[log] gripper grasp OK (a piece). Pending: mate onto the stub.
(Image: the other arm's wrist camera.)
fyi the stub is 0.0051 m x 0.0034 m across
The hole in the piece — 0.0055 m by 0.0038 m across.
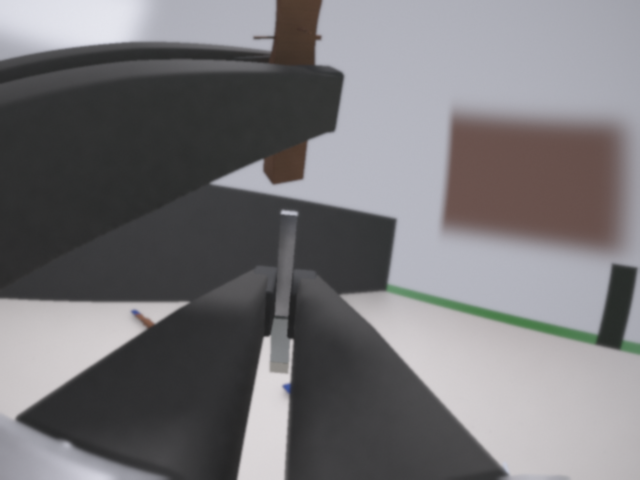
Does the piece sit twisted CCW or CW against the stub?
It sits twisted 29° CCW.

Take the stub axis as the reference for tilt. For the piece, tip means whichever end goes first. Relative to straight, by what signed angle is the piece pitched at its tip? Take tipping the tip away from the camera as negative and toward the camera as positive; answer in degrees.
-19°

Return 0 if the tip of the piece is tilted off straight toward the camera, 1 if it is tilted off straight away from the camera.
1

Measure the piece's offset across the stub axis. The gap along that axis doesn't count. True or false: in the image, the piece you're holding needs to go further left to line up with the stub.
False

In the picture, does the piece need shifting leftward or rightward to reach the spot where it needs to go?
It needs shifting rightward.

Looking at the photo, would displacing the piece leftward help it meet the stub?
No
